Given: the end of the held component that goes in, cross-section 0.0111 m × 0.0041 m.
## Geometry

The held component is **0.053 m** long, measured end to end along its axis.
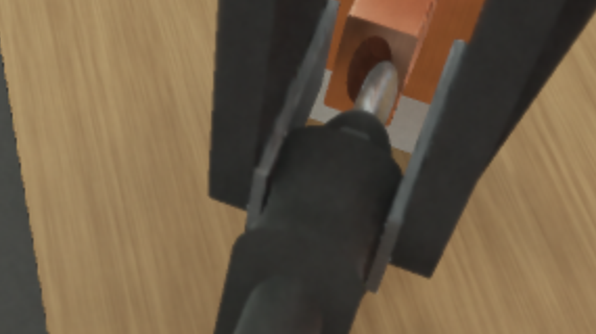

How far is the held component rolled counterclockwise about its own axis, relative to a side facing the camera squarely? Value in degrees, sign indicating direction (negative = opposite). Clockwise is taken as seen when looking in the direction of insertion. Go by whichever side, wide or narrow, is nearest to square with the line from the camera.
4

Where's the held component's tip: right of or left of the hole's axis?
right

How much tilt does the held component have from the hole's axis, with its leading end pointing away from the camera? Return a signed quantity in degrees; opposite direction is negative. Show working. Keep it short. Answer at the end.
If it were straight, the held component would be seen about 44° from end-on
It's seen about 48° from end-on
Its rear end leans 48 - 44 = 4° away from the camera, so its leading end points toward the camera
So: -4

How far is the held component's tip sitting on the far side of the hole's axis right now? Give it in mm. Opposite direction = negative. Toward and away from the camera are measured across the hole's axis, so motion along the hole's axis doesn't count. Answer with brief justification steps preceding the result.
Leading end at (379, 91), hole at (368, 72)
Gap along the axis ≈ 0.9 mm
Pushed straight in, it lands at (381, 86)
Its miss has a component of 8.2 px away from the camera
Scale that way ≈ 6.15 px/mm
Offset = 8.2 / 6.15 = 1.3 mm
So: 1.3
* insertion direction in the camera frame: [0.42, -0.65, 0.63]
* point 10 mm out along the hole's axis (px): (344, 128)
